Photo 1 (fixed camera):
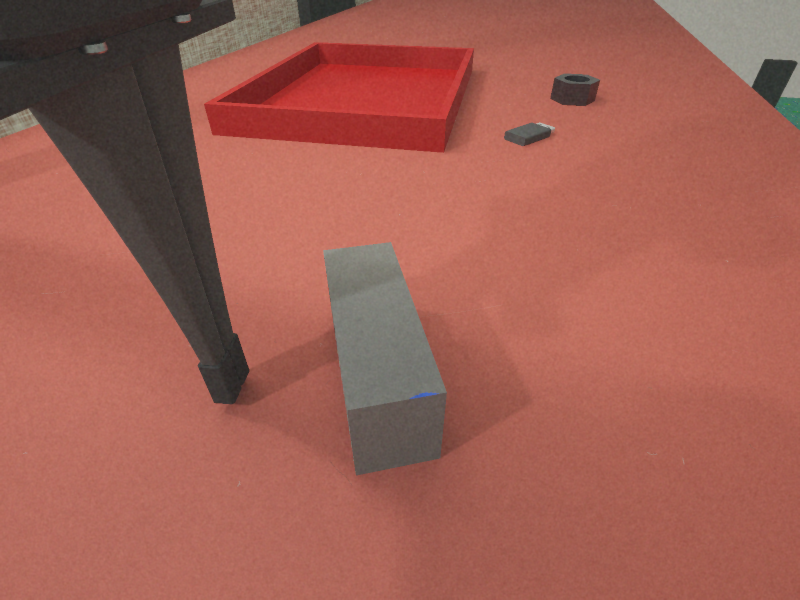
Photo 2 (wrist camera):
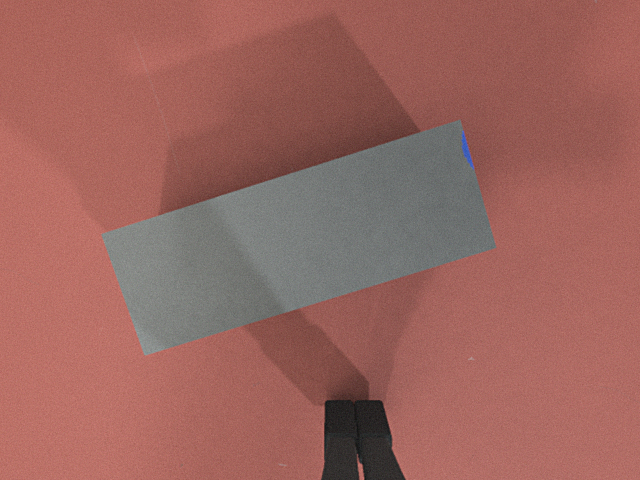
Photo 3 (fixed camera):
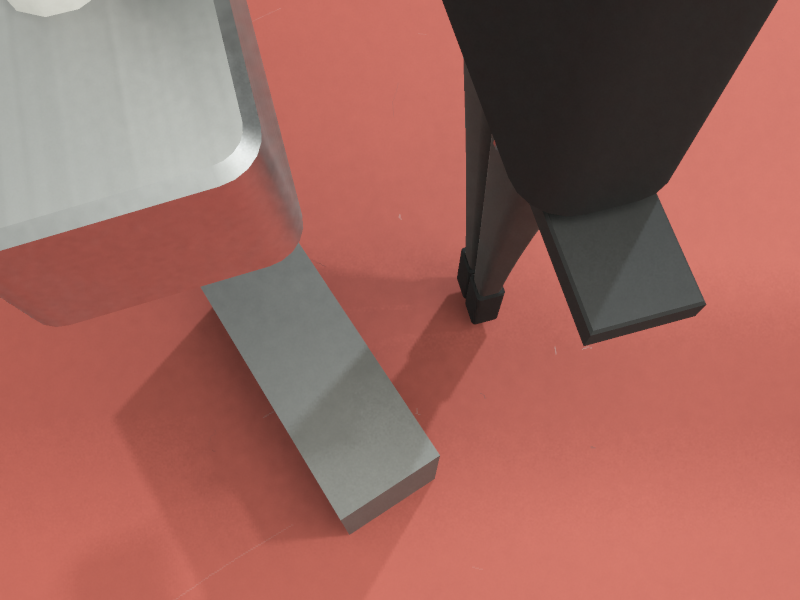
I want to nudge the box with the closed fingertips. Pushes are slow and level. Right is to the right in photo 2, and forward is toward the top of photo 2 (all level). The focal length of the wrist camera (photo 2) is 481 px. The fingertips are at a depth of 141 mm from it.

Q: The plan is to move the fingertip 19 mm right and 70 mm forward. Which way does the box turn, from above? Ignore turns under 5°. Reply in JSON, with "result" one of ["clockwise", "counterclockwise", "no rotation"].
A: {"result": "counterclockwise"}
